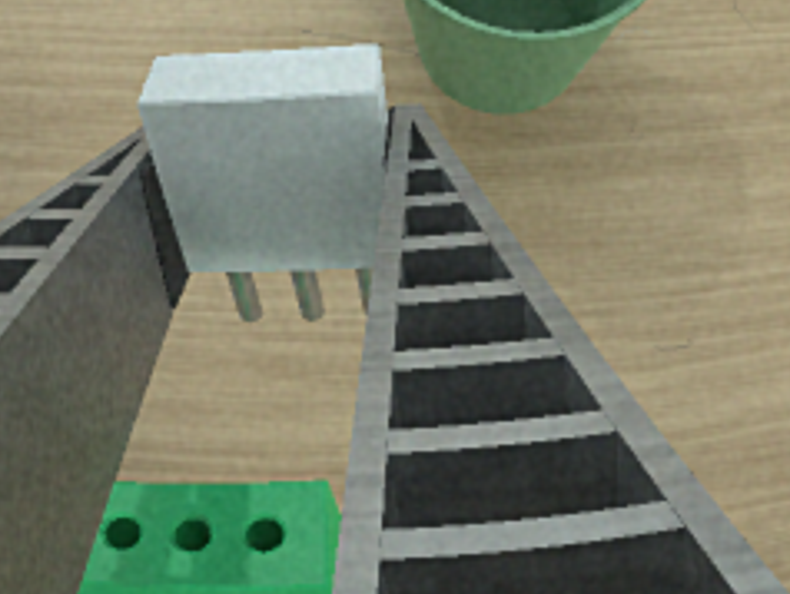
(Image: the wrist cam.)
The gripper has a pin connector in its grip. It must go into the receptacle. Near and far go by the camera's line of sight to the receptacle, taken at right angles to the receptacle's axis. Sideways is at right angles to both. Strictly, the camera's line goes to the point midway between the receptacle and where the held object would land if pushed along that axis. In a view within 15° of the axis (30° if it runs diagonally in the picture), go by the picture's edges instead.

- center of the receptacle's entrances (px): x=191, y=533
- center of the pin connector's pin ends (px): x=312, y=312
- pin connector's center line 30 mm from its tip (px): x=271, y=131
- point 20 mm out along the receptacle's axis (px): x=134, y=442
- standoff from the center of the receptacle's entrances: 0 mm
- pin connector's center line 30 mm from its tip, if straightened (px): x=267, y=140
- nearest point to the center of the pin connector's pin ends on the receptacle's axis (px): x=190, y=532
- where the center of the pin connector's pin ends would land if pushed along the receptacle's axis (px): x=313, y=313
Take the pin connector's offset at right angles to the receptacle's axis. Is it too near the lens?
No
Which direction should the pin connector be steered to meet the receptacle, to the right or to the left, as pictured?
It should be steered to the left.
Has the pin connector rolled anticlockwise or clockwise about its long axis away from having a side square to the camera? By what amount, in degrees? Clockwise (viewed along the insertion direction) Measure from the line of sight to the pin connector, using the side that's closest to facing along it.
clockwise, 14°
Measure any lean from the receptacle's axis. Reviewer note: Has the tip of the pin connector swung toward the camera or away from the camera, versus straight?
The tip has swung 2° toward the camera.
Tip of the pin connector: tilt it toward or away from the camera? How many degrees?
Away, 2°
